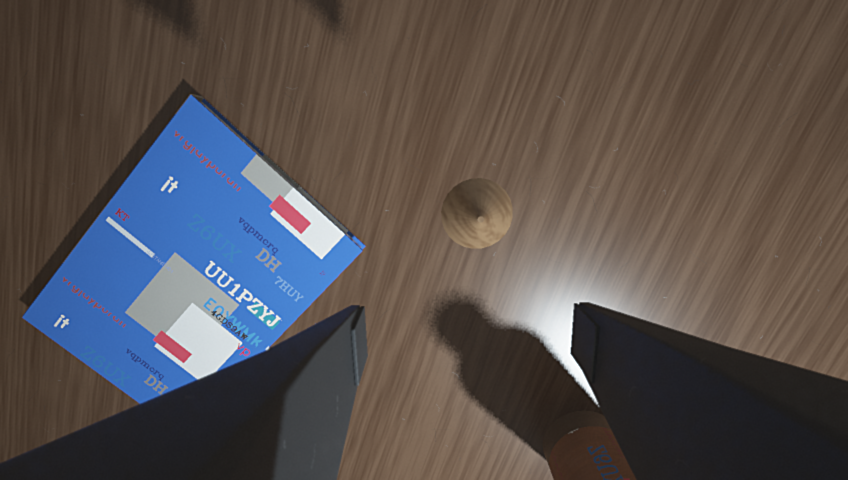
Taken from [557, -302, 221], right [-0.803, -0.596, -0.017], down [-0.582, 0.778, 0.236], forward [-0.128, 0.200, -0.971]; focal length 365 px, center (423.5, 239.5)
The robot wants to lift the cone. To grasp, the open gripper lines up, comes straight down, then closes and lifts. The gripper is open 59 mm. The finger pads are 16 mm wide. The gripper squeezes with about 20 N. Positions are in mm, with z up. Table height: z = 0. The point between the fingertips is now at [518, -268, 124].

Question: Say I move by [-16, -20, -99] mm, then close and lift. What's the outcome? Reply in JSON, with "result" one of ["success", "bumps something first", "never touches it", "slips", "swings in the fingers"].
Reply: {"result": "never touches it"}

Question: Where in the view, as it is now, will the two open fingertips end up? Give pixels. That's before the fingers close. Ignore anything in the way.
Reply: [440, 233] and [549, 231]

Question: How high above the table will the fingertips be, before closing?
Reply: 25 mm
